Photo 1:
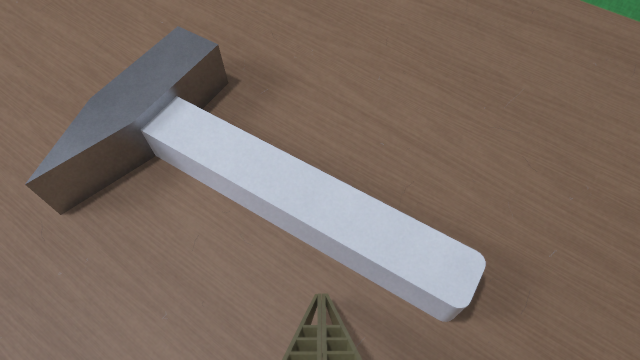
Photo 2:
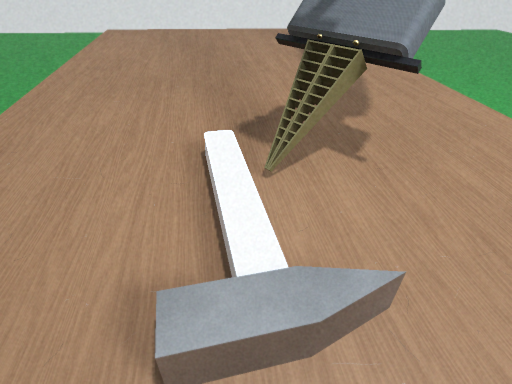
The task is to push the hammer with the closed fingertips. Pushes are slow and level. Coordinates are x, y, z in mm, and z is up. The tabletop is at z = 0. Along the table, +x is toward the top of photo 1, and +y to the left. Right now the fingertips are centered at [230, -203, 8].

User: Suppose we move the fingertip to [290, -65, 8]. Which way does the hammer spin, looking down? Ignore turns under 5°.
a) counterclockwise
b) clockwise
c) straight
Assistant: b

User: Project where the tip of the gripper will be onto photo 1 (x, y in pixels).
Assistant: [47, 179]

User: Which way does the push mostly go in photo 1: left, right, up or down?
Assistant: left

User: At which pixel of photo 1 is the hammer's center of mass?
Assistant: [160, 113]

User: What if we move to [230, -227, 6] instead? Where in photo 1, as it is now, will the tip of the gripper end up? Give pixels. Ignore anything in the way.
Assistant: [377, 299]

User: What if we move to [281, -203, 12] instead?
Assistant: [321, 188]
